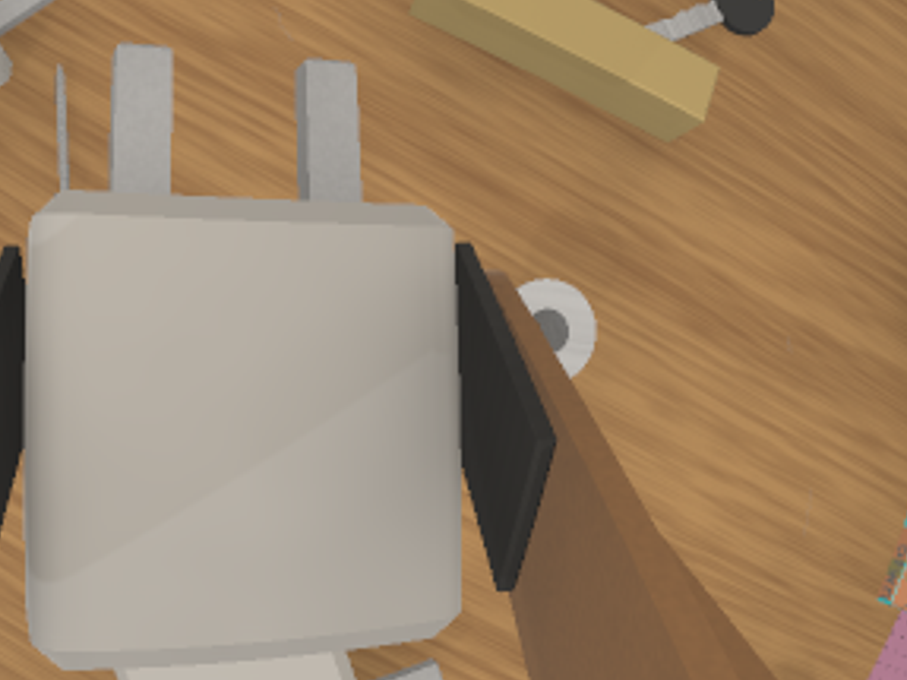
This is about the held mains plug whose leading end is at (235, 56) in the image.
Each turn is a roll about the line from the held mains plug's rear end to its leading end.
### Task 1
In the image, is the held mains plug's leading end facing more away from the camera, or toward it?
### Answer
Away
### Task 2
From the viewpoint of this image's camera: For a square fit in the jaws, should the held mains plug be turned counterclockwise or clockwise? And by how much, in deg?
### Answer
Counterclockwise, 15°
